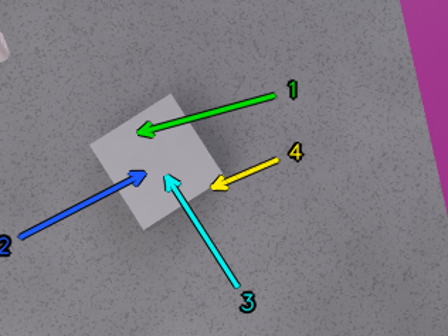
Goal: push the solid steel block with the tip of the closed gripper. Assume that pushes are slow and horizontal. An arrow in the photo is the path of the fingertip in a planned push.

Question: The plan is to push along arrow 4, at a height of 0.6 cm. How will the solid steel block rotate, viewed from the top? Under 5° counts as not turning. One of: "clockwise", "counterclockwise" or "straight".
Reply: clockwise
